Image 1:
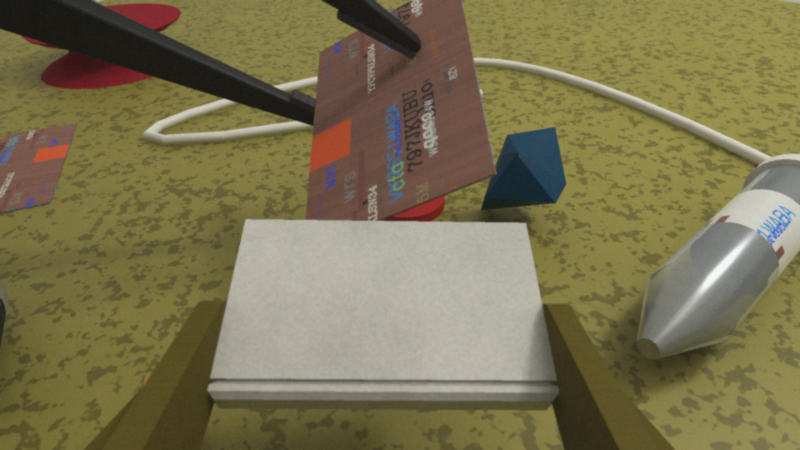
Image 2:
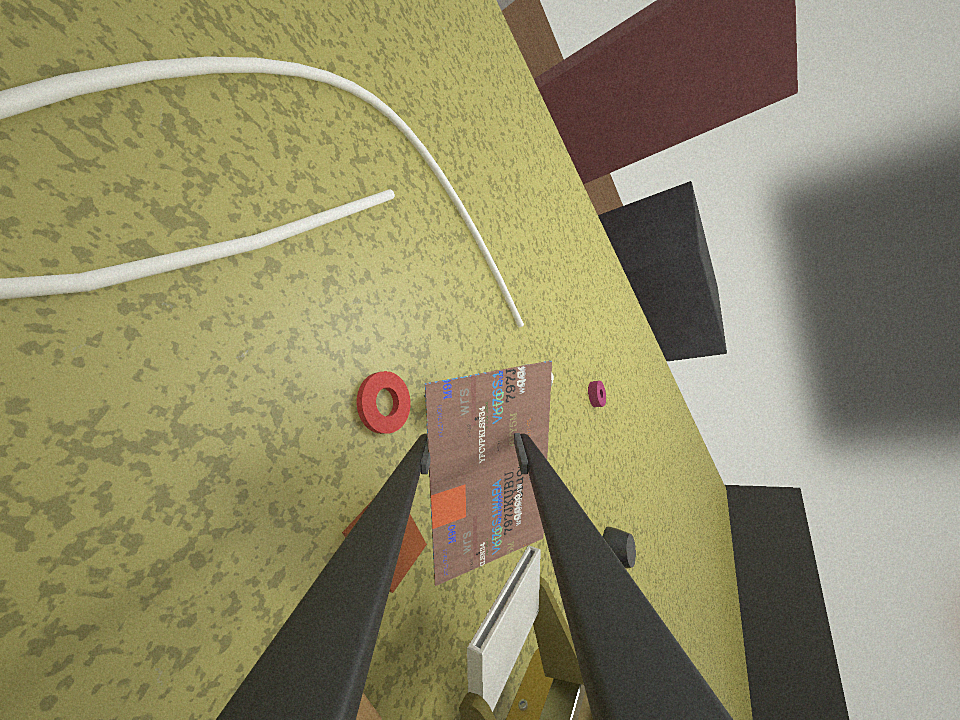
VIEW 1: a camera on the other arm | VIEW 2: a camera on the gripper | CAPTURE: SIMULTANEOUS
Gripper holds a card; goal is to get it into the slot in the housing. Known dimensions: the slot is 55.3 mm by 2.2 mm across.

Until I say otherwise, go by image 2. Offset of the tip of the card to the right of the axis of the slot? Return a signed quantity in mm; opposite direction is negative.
-7.0
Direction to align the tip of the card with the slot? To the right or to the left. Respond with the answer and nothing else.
Right
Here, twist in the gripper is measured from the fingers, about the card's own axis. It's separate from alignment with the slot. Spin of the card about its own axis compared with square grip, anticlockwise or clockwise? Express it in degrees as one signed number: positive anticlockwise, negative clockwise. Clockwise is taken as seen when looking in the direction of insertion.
28
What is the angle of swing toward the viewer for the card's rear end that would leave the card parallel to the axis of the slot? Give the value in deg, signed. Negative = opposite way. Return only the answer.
-2
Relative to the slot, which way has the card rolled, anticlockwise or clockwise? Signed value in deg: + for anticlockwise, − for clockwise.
-32
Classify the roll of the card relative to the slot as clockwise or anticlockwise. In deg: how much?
32 degrees clockwise
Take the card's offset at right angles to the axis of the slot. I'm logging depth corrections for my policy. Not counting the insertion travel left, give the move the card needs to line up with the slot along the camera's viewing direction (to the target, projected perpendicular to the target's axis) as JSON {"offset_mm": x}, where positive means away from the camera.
{"offset_mm": -4.8}
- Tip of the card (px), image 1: [392, 215]
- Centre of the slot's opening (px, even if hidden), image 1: [386, 229]
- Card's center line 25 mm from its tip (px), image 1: [389, 143]
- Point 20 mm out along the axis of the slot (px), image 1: [387, 163]
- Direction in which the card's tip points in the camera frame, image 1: [0.04, 0.79, -0.61]
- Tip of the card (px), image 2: [492, 560]
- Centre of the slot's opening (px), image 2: [509, 590]
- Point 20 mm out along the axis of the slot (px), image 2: [509, 550]
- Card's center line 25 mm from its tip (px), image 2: [493, 511]
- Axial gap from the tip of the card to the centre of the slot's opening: 10.7 mm
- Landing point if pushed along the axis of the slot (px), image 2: [492, 580]
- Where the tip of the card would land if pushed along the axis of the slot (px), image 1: [392, 251]
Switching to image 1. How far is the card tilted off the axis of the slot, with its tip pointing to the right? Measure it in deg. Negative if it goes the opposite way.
2
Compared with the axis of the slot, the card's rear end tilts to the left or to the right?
Left
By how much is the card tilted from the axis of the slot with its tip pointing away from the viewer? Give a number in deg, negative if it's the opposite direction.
1
